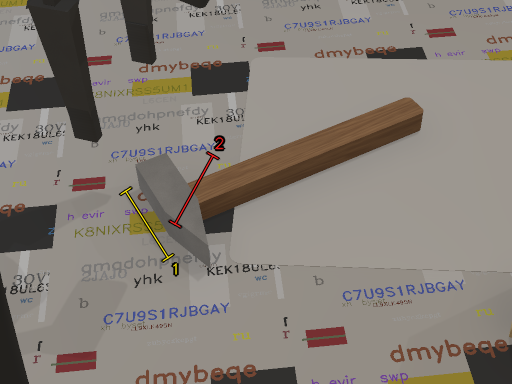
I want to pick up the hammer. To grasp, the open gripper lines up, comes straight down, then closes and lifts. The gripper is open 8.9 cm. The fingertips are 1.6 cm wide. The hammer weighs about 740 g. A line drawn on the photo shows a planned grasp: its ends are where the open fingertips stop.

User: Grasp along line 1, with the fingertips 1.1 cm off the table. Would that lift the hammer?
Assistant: No
